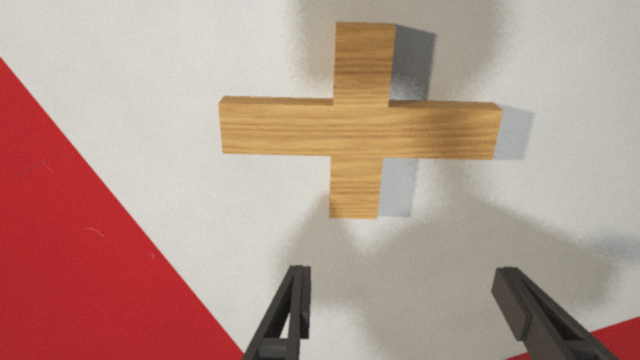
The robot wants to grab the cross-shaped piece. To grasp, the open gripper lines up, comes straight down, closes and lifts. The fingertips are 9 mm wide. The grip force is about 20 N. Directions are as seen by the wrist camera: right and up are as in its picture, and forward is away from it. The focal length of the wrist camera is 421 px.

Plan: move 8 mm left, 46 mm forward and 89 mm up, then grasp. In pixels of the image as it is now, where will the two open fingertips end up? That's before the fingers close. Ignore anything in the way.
(292, 28) and (425, 28)

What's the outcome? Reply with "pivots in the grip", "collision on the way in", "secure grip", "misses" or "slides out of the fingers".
secure grip

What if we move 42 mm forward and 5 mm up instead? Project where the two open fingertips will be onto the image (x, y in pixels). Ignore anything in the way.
(313, 239) and (449, 240)

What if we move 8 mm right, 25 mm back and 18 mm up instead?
(344, 225) and (572, 227)

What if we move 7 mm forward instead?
(311, 272) and (484, 274)

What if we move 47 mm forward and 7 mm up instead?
(313, 232) and (445, 233)

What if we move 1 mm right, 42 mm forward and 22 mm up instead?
(317, 195) and (452, 196)

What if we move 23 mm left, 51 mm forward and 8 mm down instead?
(258, 268) and (386, 269)

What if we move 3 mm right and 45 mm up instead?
(320, 125) and (502, 125)

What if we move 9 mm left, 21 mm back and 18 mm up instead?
(272, 223) and (490, 224)
